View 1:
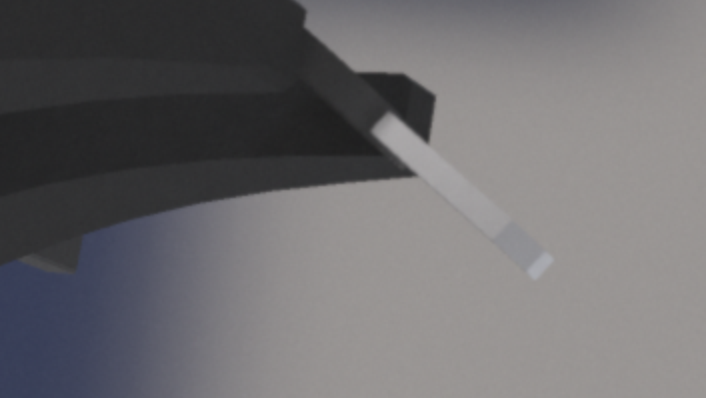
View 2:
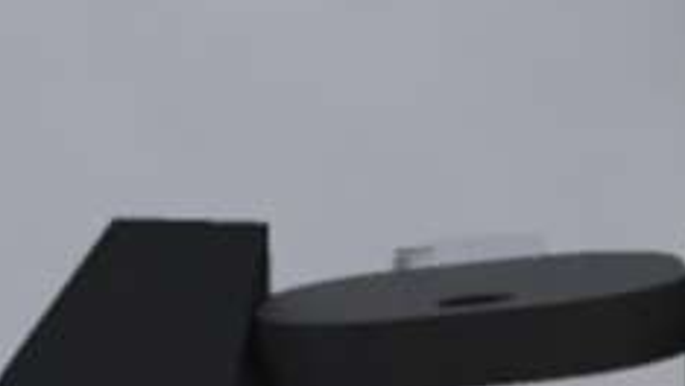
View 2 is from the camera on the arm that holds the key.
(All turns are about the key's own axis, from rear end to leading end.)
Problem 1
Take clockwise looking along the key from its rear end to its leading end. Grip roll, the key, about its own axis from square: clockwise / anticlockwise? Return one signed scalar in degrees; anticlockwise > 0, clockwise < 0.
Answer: 7
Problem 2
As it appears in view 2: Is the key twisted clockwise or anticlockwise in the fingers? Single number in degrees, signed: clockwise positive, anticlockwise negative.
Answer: -7
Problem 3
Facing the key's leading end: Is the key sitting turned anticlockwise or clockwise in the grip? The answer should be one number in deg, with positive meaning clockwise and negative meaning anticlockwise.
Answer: 7
